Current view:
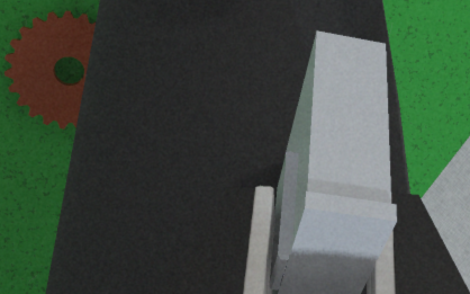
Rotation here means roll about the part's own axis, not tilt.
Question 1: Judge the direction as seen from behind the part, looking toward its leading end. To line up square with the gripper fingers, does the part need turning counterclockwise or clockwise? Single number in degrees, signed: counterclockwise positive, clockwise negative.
10

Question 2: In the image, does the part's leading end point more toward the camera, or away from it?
Away
